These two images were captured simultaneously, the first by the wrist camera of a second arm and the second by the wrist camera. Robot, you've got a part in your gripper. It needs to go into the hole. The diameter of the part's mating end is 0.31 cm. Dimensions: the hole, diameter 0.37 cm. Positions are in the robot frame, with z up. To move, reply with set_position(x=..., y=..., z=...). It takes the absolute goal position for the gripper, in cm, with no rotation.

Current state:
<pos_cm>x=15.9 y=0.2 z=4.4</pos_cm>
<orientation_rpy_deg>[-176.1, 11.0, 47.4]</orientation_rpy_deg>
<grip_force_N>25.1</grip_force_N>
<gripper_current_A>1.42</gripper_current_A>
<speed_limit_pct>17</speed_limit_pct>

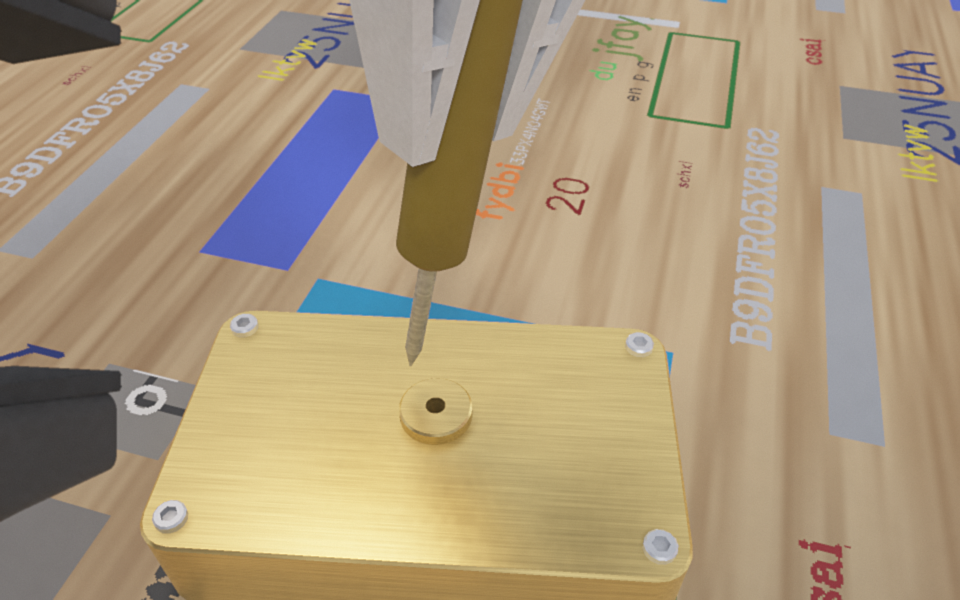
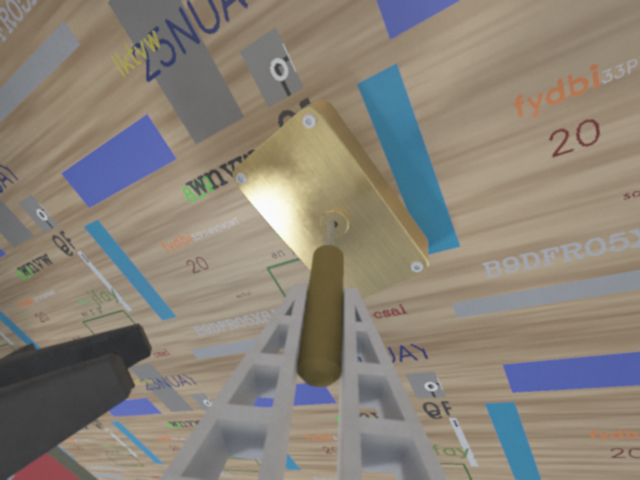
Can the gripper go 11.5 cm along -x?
set_position(x=4.4, y=0.2, z=4.4)

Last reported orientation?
[-176.1, 11.0, 47.4]

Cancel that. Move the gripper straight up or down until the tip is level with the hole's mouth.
set_position(x=15.9, y=0.2, z=3.8)
